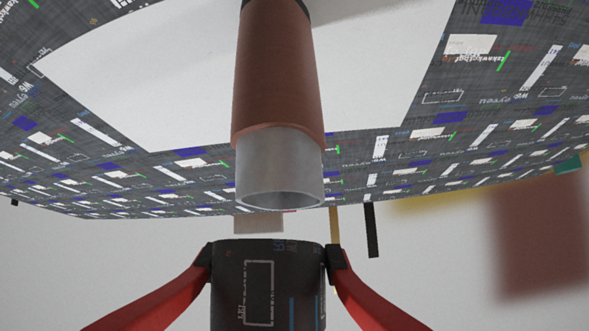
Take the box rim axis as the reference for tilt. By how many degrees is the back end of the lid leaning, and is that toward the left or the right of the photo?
3°, toward the left.
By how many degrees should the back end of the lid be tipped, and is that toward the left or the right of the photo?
3°, toward the right.
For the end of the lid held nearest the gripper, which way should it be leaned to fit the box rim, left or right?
right
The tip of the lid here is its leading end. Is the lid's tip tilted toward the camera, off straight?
No.
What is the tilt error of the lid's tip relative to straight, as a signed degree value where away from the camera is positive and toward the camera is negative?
+4°
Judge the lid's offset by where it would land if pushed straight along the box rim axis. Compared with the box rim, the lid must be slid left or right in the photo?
Right
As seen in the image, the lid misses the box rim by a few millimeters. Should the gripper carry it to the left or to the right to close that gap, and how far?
To the right, 4.8 mm
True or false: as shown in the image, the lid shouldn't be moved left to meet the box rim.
True
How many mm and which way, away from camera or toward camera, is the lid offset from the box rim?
7.7 mm toward the camera.
